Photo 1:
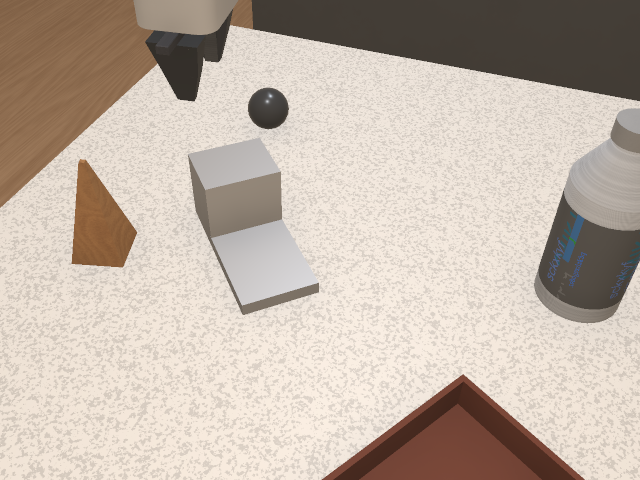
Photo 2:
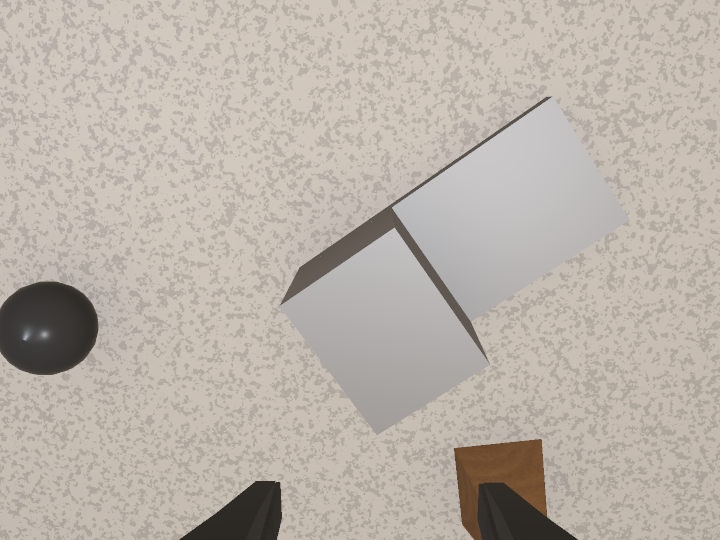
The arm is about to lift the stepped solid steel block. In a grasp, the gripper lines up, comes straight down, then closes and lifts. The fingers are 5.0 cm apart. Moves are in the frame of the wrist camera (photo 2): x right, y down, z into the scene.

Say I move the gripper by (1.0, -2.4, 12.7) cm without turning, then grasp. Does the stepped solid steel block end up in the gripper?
No

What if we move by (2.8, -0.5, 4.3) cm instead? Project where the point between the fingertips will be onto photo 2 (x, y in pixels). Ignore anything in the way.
(461, 438)

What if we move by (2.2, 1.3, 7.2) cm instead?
(433, 466)
